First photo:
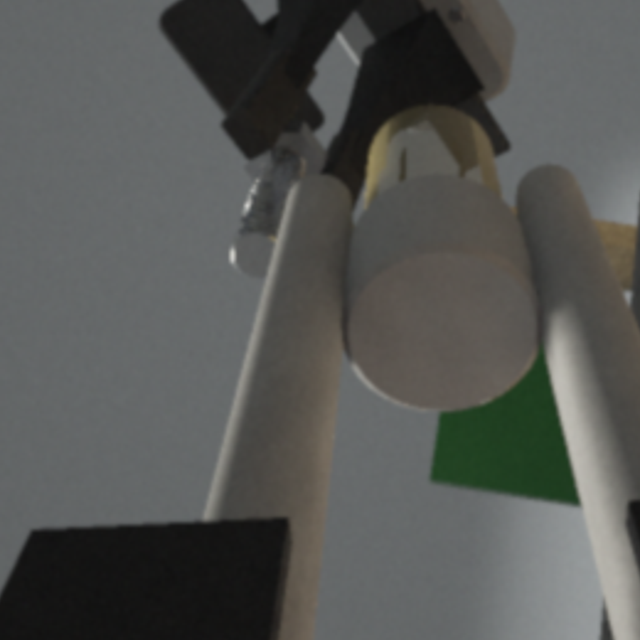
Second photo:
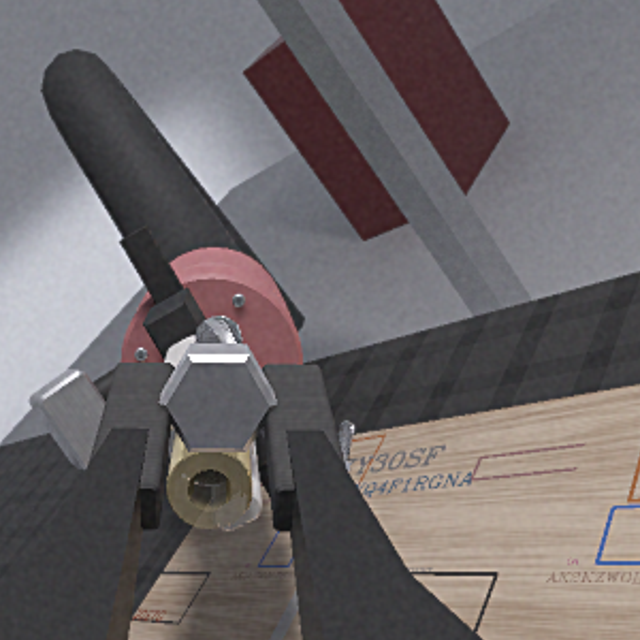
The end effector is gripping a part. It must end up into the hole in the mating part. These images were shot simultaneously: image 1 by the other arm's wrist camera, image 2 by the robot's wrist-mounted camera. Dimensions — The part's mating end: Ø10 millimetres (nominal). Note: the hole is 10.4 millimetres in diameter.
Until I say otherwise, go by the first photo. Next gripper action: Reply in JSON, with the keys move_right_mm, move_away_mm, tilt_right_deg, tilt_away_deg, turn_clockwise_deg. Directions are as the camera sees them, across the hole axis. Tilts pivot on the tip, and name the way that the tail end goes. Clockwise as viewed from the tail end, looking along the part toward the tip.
{"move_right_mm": 27.1, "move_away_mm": -26.8, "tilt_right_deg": 0, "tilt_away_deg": 0, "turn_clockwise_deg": 0}
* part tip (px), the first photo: [257, 256]
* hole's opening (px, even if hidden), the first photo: [431, 163]
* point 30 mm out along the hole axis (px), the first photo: [427, 102]
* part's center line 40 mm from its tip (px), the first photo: [283, 168]
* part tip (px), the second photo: [218, 338]
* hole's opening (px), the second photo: [209, 490]
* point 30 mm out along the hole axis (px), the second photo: [207, 549]
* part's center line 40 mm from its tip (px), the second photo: [218, 389]
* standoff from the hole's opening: 9 mm
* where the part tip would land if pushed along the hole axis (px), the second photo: [218, 330]
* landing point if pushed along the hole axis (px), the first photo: [249, 280]
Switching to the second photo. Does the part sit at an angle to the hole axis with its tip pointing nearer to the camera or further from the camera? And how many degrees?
0°
